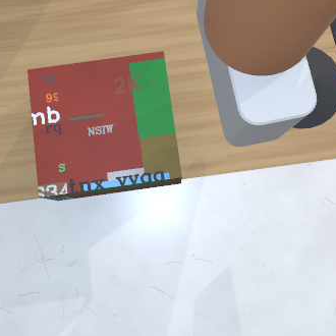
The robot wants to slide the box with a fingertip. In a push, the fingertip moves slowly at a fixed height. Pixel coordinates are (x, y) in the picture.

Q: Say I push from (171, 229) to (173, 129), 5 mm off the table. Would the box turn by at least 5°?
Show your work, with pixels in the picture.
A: In the picture, it goes mostly up.
The center of mass is at (108, 129). Projected to the push's height, it's at (112, 135).
The push's line passes right of the center of mass.
Pushing up, right of the center of mass, turns it counterclockwise.
Answer: Yes.
